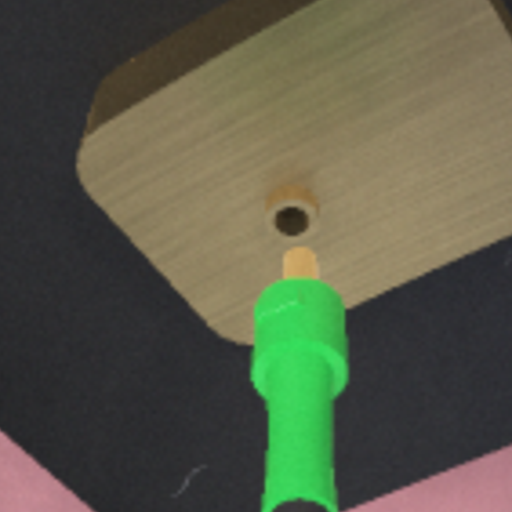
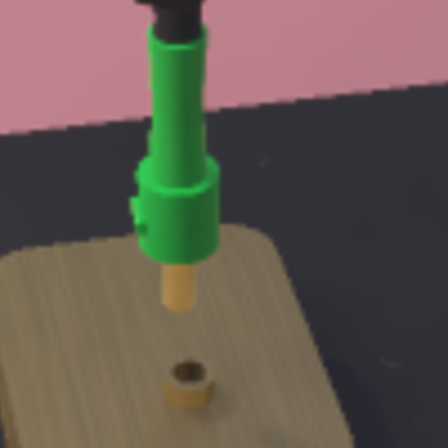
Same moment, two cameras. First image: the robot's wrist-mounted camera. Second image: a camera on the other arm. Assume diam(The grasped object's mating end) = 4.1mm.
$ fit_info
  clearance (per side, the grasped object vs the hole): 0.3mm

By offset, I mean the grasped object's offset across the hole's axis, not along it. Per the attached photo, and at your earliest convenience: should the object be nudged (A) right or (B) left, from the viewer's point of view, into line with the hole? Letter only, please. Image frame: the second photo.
A
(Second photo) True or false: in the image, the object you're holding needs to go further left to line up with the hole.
False
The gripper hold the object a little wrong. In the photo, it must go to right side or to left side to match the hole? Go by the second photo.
Right side
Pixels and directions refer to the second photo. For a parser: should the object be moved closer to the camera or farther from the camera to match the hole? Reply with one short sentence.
It should be moved closer to the camera.
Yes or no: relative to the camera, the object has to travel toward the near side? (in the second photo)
Yes
